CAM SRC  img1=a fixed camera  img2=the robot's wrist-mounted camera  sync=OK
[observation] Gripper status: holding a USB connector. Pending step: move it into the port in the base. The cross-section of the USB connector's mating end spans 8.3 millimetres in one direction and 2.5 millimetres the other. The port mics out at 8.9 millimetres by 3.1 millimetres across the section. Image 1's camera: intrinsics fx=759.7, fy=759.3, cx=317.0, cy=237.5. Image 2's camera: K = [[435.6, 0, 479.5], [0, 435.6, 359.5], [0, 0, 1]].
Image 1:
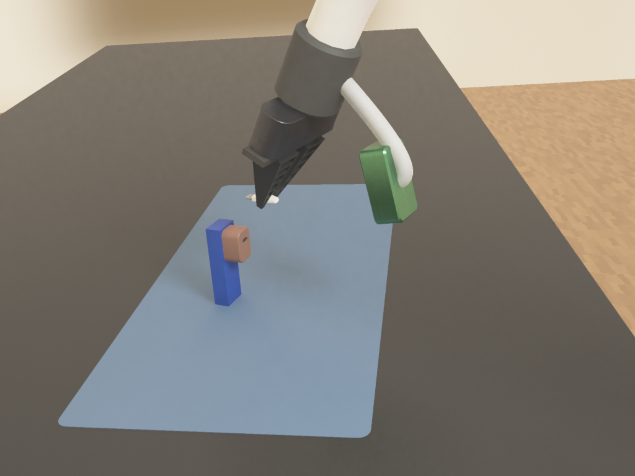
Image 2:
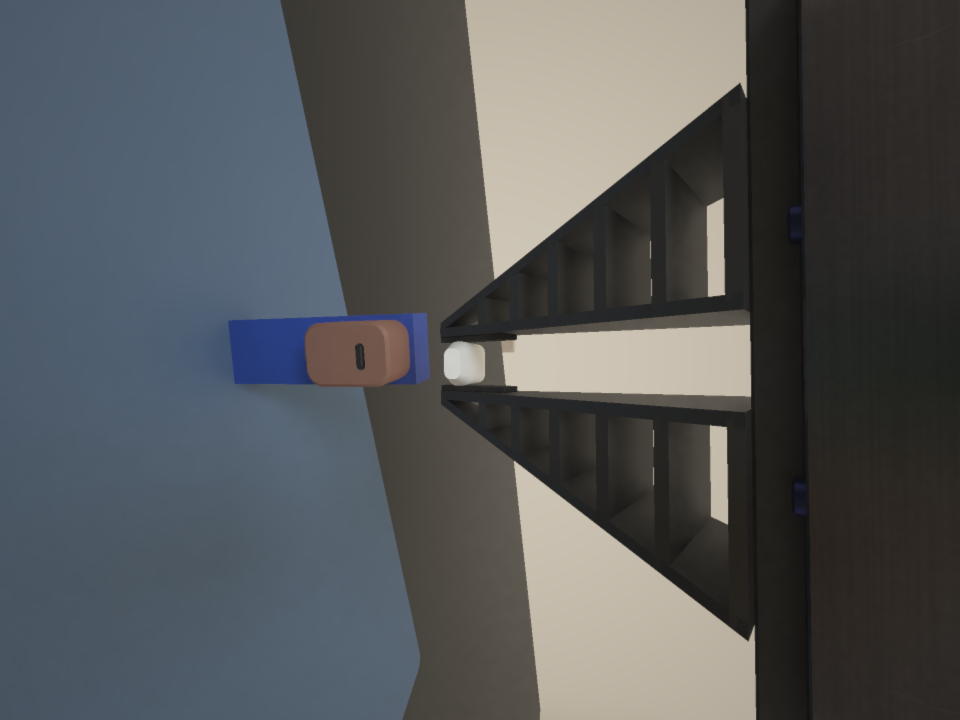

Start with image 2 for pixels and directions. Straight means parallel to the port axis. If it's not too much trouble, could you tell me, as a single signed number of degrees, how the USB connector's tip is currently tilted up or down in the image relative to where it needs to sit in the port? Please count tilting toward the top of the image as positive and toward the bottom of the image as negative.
-7°
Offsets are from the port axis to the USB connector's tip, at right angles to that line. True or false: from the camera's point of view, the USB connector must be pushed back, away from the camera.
True
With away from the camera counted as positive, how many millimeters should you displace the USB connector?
39.2 mm
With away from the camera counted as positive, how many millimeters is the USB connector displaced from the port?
-39.2 mm
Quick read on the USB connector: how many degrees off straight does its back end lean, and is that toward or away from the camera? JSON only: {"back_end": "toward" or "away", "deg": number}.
{"back_end": "toward", "deg": 3}
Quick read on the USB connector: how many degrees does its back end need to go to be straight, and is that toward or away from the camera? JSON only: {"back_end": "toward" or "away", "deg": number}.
{"back_end": "away", "deg": 3}
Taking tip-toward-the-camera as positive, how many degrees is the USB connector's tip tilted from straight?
-3 degrees
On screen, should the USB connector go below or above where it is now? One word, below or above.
above
